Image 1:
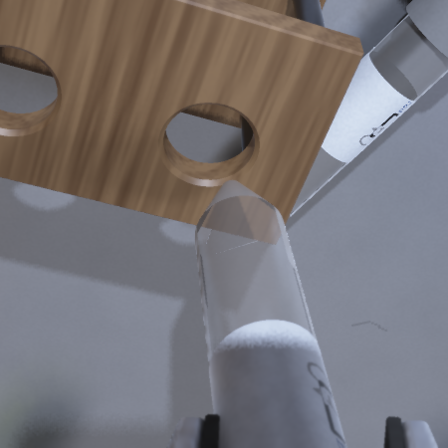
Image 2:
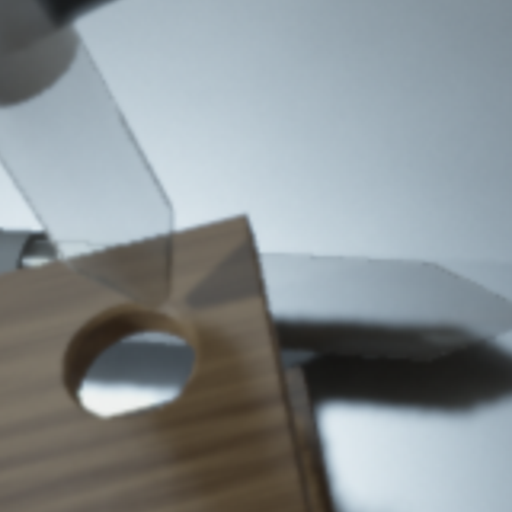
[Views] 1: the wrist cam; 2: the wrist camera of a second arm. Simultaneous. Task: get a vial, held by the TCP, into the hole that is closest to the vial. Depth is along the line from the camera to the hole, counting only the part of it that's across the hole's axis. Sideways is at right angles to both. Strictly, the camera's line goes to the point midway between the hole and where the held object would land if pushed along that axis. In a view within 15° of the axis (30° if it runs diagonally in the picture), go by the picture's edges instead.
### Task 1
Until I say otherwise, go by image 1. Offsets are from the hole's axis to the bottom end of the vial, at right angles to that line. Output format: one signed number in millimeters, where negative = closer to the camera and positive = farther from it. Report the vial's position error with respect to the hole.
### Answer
6.2
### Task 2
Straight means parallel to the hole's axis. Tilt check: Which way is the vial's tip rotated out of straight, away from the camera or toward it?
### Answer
The tip is rotated 4° away from the camera.
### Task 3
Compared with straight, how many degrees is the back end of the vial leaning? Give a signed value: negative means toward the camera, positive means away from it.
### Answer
-4°
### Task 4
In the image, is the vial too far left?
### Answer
No
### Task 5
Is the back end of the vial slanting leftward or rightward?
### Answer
It slants rightward.
